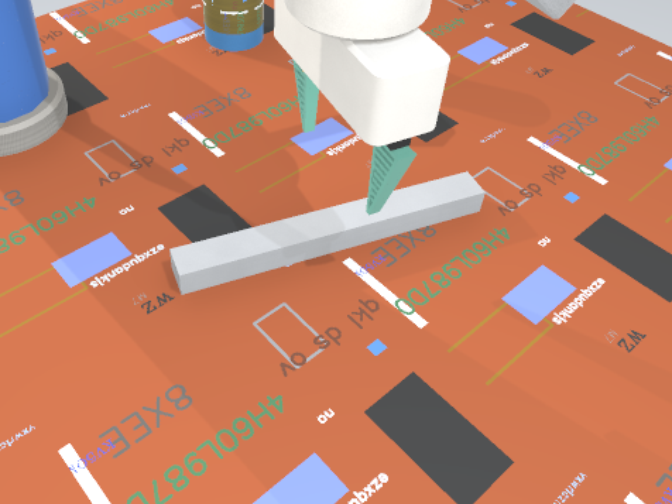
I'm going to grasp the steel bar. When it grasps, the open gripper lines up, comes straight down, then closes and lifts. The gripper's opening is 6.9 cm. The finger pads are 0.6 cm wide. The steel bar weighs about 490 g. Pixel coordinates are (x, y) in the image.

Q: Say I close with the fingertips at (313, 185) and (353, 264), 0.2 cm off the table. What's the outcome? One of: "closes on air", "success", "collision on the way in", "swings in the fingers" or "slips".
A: success
